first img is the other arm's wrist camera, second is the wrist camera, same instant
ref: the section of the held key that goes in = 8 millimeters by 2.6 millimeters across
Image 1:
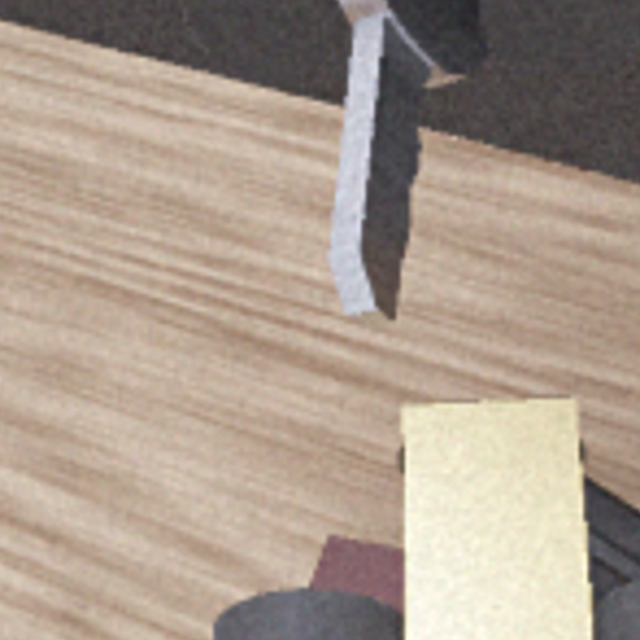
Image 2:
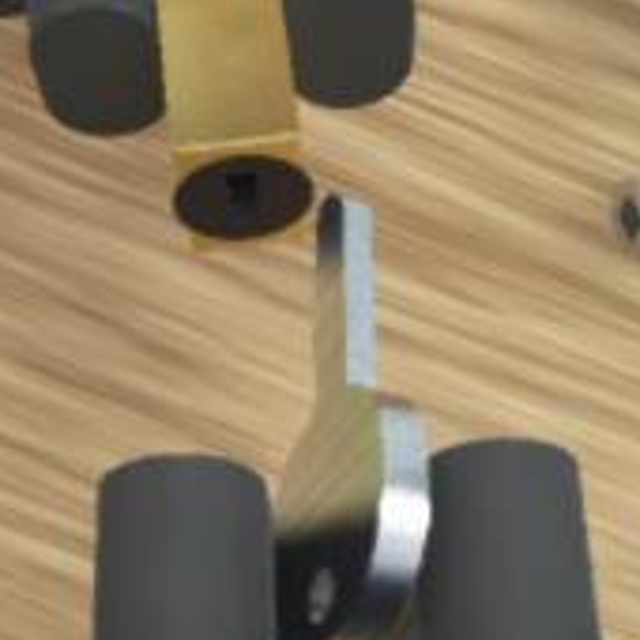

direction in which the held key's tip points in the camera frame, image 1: [-0.07, 0.95, -0.31]
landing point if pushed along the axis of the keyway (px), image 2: [325, 138]

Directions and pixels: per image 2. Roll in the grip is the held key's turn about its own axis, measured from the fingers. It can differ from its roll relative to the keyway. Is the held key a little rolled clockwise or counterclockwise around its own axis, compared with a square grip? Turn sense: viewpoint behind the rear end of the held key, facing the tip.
clockwise
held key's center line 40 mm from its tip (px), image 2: [342, 605]

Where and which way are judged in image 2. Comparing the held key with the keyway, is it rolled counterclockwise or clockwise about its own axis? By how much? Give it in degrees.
clockwise, 28°

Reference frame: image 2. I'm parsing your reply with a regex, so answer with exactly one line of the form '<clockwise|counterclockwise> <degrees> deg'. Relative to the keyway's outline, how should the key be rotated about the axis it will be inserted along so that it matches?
counterclockwise 28 deg
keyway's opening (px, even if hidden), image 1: [491, 459]
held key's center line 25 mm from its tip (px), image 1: [400, 27]

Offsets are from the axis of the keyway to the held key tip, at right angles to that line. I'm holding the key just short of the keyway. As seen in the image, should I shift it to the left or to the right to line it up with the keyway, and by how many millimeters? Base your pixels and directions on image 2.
To the left, 8.5 mm

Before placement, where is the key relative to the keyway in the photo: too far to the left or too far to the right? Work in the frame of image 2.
It's too far to the right.
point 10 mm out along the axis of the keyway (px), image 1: [486, 346]
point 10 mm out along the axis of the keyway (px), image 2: [254, 285]

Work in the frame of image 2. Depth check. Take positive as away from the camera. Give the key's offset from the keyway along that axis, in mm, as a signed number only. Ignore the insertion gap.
-7.6

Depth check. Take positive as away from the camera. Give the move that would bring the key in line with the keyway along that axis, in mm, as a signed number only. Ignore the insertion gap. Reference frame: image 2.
+7.6
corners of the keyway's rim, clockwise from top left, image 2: [225, 175], [255, 171], [261, 221], [233, 225]
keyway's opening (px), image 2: [243, 199]
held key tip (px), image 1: [370, 319]

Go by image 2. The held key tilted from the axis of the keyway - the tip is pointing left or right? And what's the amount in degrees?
right, 6°

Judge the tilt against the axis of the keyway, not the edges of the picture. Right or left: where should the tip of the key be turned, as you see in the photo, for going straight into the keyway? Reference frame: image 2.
left
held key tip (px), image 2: [336, 205]
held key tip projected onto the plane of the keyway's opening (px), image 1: [371, 409]

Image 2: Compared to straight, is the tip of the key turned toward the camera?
No
